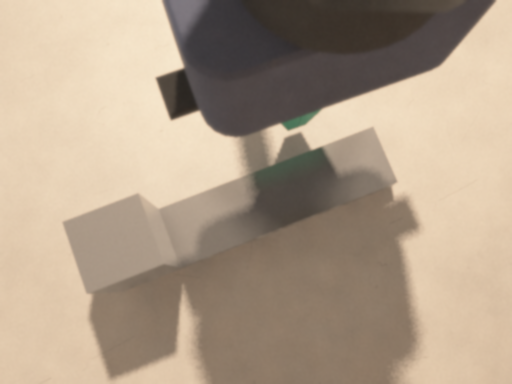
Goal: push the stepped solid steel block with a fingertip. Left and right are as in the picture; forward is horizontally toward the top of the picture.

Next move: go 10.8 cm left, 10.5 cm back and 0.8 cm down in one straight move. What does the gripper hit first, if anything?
The stepped solid steel block
